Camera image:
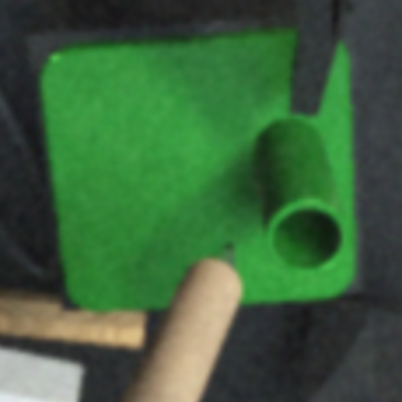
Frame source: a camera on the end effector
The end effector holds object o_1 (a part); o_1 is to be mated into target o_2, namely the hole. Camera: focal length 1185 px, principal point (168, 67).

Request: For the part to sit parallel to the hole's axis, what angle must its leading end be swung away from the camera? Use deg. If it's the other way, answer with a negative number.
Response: -2.8
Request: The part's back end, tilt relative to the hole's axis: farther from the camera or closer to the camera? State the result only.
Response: Closer
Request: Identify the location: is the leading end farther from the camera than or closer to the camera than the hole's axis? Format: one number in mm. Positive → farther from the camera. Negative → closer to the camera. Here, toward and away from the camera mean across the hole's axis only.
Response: -10
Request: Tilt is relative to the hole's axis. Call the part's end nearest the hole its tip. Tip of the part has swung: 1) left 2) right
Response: 2
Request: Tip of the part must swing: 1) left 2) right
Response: 1
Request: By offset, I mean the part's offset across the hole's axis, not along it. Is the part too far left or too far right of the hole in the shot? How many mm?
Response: Left, 15 mm
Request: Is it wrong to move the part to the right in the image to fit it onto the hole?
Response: No
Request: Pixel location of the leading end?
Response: (230, 245)
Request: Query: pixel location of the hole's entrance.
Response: (307, 239)
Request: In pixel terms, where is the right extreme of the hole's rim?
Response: (342, 234)
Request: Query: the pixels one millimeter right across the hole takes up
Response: 5.0
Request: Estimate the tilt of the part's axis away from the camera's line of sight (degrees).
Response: 29.6
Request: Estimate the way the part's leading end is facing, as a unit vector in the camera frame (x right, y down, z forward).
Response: [0.25, -0.31, 0.91]
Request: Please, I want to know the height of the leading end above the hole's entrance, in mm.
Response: 18
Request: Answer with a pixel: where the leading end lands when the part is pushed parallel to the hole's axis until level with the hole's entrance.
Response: (227, 202)
